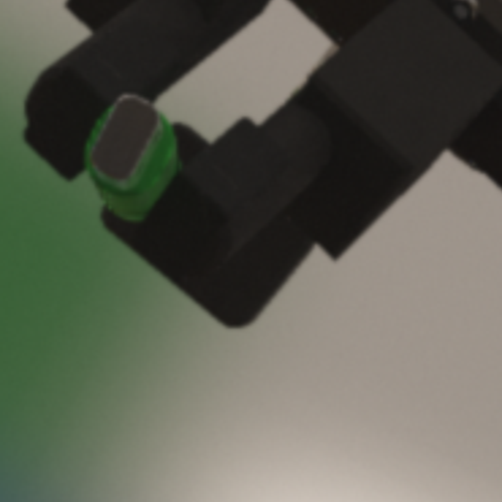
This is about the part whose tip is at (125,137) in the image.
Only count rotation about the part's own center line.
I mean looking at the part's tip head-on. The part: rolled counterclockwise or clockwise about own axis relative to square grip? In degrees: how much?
Counterclockwise, 16°
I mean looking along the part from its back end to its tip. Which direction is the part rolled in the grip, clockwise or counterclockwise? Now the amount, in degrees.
Clockwise, 16°
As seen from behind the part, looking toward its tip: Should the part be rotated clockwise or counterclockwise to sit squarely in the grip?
Counterclockwise
